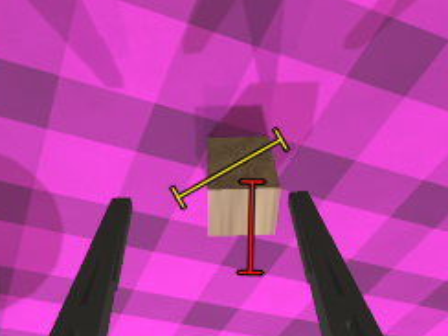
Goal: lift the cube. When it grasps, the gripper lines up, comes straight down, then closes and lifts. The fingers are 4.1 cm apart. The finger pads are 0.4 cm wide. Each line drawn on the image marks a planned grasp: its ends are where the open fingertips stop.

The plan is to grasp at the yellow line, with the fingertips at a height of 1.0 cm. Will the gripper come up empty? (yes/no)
yes
